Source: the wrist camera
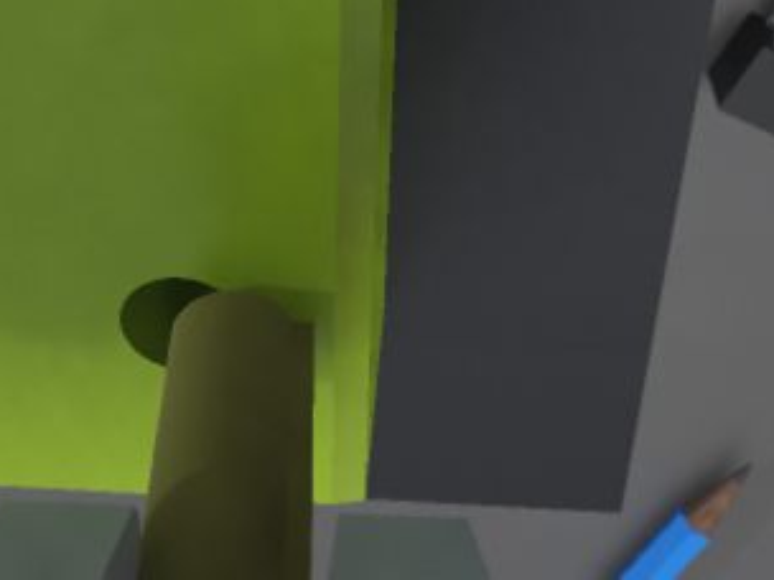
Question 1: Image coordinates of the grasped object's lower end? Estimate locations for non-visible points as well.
(233, 336)
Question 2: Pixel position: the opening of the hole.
(182, 325)
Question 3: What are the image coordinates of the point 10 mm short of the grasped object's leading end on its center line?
(220, 481)
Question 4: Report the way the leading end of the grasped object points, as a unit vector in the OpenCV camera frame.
[-0.10, -0.47, 0.87]
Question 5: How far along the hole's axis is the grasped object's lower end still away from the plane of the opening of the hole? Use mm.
1 mm
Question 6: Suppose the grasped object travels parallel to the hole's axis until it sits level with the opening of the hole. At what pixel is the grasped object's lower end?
(235, 327)
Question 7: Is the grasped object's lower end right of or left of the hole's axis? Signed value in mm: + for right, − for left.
3
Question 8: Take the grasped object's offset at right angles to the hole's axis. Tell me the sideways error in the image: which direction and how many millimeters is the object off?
Right, 3 mm
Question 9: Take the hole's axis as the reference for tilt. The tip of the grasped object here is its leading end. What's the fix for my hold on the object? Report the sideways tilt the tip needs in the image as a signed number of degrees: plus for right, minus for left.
6°
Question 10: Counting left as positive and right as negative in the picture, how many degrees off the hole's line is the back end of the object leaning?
-6°
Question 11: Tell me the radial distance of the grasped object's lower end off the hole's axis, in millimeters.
3
